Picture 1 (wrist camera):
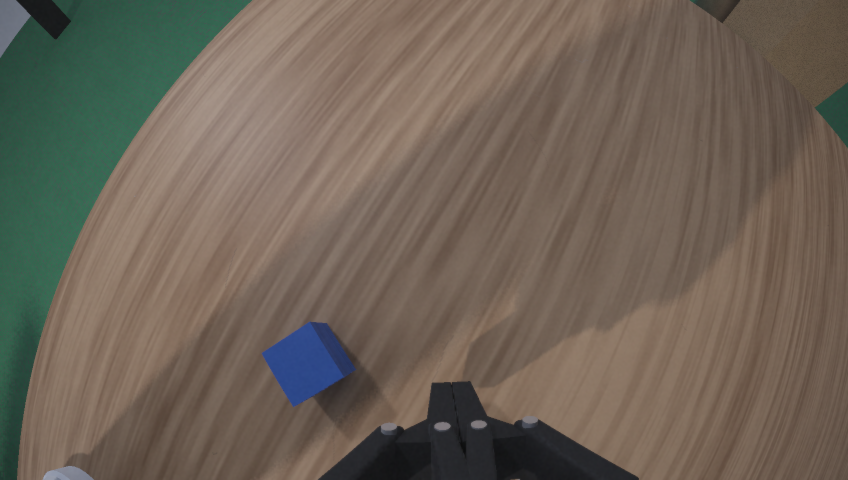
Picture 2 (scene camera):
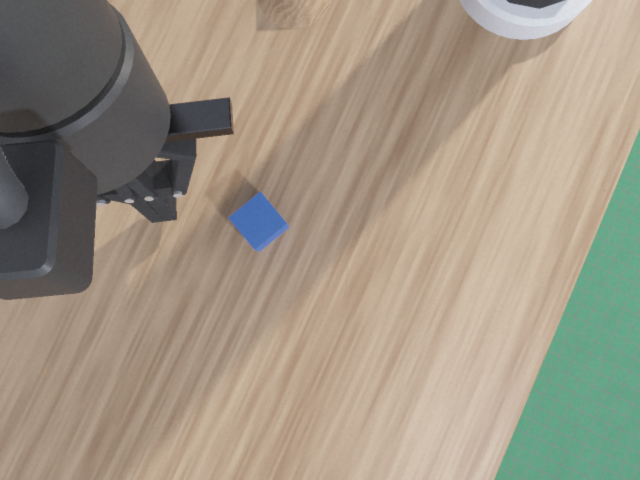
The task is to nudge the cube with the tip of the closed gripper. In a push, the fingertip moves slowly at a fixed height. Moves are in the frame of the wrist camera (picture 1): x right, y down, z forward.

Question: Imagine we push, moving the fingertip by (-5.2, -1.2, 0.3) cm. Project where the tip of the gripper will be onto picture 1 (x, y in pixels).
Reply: (321, 367)

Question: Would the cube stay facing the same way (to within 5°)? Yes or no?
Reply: Yes

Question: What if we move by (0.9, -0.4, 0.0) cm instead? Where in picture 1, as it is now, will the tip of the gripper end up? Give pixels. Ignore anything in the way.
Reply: (475, 390)

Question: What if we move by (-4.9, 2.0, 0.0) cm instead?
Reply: (330, 438)

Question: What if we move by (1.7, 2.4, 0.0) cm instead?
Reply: (490, 449)
